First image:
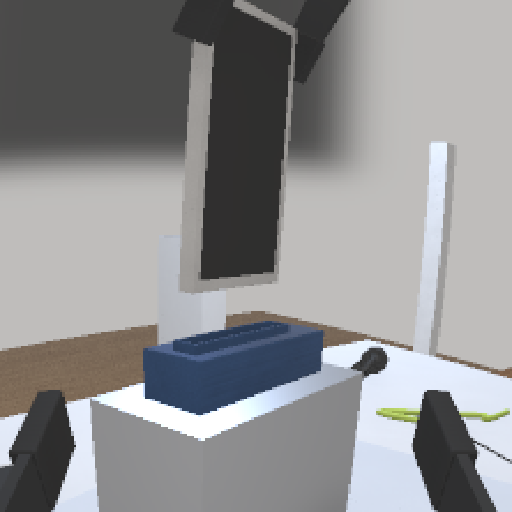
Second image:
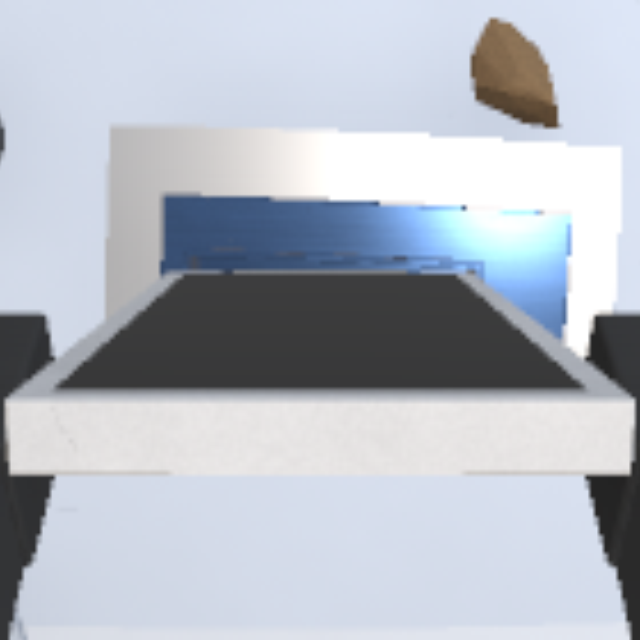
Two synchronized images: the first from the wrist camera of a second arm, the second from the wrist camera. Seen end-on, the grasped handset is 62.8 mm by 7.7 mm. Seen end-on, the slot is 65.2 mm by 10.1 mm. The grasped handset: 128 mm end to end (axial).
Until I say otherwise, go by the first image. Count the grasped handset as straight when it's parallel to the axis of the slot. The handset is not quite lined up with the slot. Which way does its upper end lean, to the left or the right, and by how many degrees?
To the right, 1.6°

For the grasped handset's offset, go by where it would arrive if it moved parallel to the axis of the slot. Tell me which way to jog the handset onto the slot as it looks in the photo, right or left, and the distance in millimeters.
Right, 2 millimeters

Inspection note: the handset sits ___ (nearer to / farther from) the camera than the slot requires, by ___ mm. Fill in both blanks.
Nearer to, 2 mm

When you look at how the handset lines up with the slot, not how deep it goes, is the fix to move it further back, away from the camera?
Yes

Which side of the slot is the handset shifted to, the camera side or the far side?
The camera side, 2 mm.
